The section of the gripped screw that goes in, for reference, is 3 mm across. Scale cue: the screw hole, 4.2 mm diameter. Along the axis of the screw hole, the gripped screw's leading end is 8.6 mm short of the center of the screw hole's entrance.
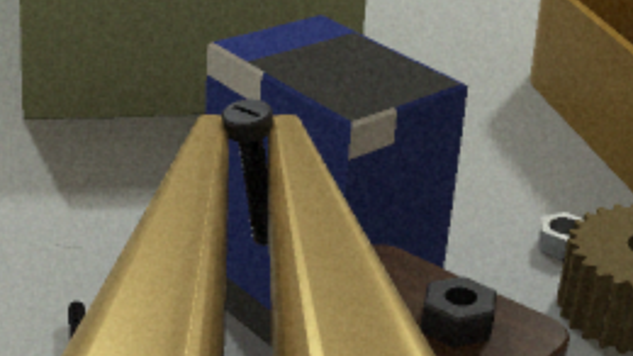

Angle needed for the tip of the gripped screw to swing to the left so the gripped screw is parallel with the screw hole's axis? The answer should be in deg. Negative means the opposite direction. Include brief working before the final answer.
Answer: Tip at x=265, y=238
10 mm back along its center line: x=255, y=171
If it were straight, that would be at x=269, y=166
The difference has a component of 13.1 px to the left
At about 8.64 px/mm, that's 13.1 / 8.64 = 1.5 mm
Its rear end leans asin(1.5 / 10) = 9° that way, so its tip points to the right
=> 9

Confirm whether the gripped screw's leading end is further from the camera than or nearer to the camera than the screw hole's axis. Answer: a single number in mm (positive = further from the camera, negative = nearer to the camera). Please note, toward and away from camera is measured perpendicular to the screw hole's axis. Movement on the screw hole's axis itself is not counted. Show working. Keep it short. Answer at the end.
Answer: Tip at x=265, y=238, screw hole at x=461, y=296
Gap along the axis ≈ 8.6 mm
Pushed straight in, it lands at x=261, y=296
Its miss has a component of 18.6 px nearer to the camera
Scale that way ≈ 4.57 px/mm
Offset = 18.6 / 4.57 = 4.1 mm
=> -4.1

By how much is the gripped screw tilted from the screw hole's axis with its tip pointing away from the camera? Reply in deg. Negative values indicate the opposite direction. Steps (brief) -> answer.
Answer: Tip at x=265, y=238
10 mm back along its center line: x=255, y=171
If it were straight, that would be at x=269, y=166
The difference has a component of 4.8 px nearer to the camera
At about 4.27 px/mm, that's 4.8 / 4.27 = 1.1 mm
Its rear end leans asin(1.1 / 10) = 6° that way, so its tip points further from the camera
=> 6

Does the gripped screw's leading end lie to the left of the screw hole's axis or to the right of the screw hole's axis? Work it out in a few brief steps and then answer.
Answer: Tip at x=265, y=238, screw hole at x=461, y=296
Gap along the axis ≈ 8.6 mm
Pushed straight in, it lands at x=261, y=296
Its miss has a component of 198.5 px to the left
Scale that way ≈ 8.11 px/mm
Offset = 198.5 / 8.11 = 24.5 mm
=> Left
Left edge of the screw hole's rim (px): x=444, y=295
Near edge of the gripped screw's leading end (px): x=263, y=246
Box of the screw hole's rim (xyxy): [444, 286, 477, 305]
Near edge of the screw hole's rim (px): x=461, y=305
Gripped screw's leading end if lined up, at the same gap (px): x=469, y=239
